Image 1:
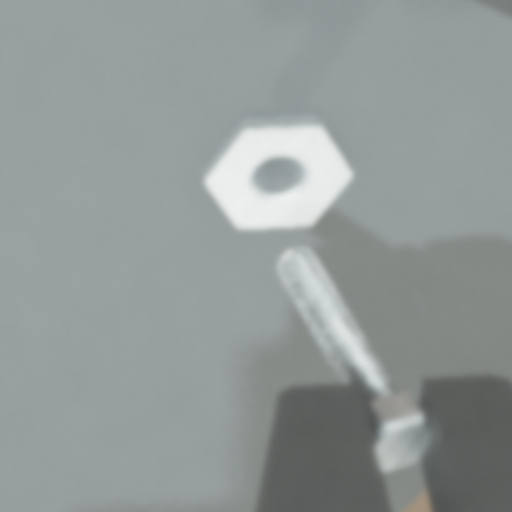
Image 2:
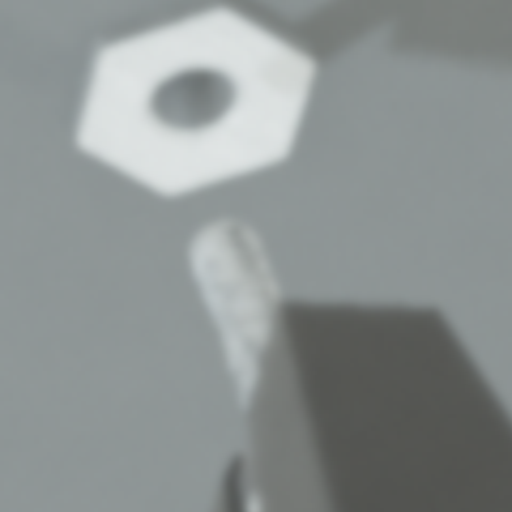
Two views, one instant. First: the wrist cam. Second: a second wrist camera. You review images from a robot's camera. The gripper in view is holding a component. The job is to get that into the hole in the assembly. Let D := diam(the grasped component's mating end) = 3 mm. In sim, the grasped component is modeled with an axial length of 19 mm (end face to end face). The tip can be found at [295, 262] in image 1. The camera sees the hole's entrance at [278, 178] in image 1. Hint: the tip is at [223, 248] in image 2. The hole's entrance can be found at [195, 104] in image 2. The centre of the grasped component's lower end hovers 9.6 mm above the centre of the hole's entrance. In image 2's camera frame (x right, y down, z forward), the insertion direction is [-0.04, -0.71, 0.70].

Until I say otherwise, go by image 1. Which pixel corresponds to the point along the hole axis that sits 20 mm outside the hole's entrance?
[315, 364]
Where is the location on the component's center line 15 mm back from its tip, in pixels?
[376, 402]
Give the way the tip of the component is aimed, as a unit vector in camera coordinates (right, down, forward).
[-0.29, -0.67, 0.69]
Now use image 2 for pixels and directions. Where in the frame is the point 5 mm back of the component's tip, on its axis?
[245, 306]
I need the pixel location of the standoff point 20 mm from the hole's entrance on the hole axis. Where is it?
[263, 420]
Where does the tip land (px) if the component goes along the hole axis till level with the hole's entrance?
[193, 104]
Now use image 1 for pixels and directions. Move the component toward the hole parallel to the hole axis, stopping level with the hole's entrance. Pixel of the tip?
[278, 177]
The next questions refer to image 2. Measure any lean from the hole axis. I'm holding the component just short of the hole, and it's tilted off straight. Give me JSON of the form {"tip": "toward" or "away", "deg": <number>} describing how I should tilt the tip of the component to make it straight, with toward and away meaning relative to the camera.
{"tip": "toward", "deg": 14}
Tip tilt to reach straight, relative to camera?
14° toward the camera.
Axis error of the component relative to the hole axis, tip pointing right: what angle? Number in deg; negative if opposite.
-4
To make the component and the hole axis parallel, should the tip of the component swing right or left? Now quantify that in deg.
right, 4°
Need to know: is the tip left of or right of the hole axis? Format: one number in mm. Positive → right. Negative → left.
-0.1
